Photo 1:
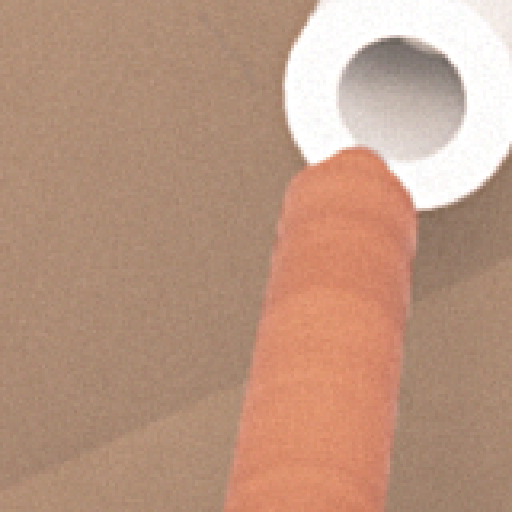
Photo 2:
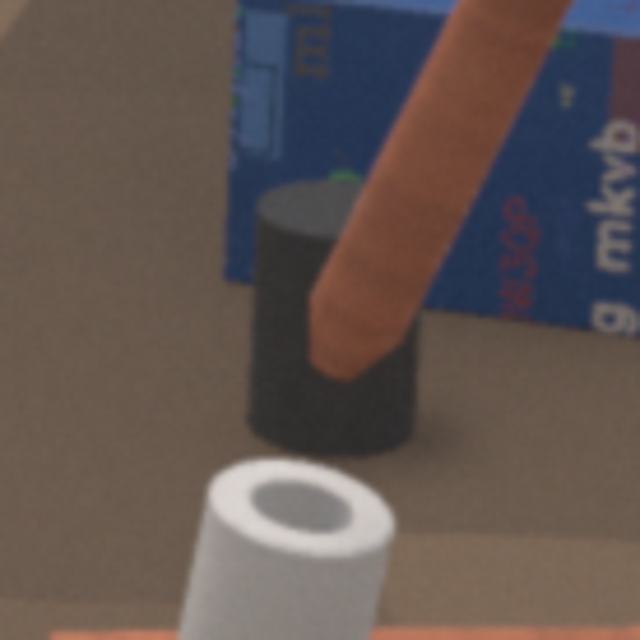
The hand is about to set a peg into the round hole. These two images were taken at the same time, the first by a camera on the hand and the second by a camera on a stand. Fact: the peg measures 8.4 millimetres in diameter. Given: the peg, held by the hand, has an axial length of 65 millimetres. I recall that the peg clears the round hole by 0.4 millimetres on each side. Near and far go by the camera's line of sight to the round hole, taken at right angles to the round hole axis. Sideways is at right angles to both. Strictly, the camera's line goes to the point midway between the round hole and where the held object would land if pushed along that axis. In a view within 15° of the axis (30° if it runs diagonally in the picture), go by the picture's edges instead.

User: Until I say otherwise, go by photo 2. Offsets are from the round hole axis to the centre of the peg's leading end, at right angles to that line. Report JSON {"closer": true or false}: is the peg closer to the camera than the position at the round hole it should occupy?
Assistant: {"closer": true}

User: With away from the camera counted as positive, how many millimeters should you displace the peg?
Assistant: 1.2 mm

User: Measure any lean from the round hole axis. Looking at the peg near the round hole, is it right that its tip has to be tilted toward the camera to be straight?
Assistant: Yes

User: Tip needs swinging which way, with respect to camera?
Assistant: Toward the camera.

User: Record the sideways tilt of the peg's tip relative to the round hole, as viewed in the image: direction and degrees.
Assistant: Left, 13°

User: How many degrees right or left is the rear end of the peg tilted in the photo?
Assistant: 13° right.
